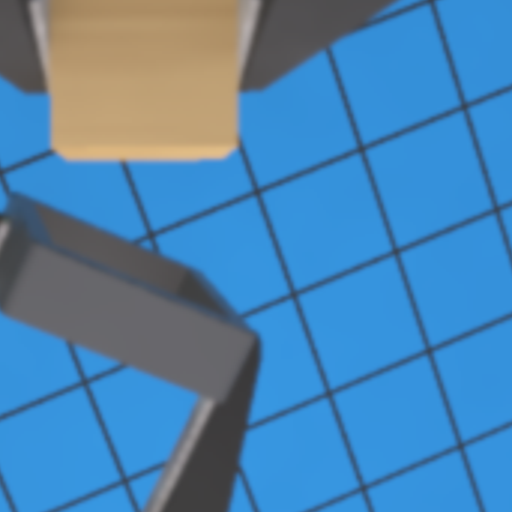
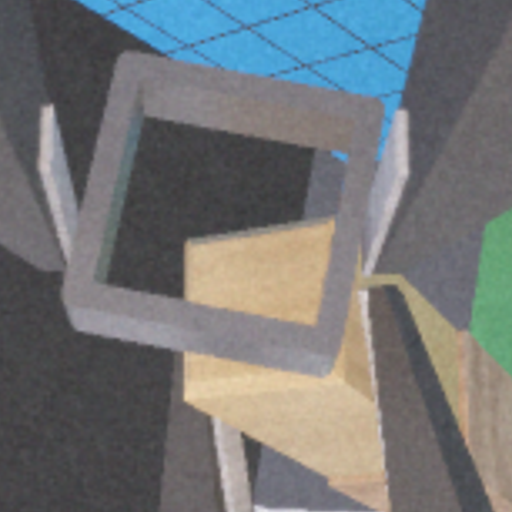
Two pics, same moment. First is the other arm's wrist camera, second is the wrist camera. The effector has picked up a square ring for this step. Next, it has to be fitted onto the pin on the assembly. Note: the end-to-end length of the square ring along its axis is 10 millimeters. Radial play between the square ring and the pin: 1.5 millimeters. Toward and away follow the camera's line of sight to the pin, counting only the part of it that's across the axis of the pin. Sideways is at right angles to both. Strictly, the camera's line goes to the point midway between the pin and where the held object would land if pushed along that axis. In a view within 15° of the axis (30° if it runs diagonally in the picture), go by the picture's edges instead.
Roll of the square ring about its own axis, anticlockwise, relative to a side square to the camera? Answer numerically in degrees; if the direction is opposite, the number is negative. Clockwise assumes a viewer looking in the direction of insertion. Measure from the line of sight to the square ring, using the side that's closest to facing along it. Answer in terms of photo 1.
-15
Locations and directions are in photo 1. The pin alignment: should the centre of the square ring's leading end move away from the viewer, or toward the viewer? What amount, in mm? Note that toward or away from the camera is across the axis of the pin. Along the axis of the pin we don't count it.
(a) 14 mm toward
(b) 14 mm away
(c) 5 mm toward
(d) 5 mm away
c
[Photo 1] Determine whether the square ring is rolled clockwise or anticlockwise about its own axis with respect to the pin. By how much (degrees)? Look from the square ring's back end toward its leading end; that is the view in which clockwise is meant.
clockwise, 11°
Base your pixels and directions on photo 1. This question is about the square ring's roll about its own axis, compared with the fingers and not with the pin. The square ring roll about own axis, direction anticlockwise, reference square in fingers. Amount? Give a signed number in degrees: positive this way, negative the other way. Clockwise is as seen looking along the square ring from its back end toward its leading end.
-11
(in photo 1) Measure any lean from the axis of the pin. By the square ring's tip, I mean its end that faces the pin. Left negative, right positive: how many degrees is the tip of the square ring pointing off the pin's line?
26°
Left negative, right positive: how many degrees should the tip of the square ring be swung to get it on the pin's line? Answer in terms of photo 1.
-26°
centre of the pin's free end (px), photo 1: (144, 151)
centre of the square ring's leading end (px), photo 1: (127, 257)
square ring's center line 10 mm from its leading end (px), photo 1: (97, 319)
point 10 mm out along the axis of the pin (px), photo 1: (144, 223)
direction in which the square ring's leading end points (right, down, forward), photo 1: [0.42, -0.90, -0.11]
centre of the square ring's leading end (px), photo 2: (225, 230)
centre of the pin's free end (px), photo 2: (256, 304)
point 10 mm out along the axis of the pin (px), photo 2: (226, 281)
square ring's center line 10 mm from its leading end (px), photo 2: (226, 200)
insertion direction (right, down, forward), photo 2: [0.42, 0.25, 0.87]
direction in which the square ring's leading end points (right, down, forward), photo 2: [-0.01, 0.25, 0.97]
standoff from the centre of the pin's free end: 16 mm
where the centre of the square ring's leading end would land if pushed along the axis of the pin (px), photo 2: (273, 270)
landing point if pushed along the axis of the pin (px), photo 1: (126, 147)
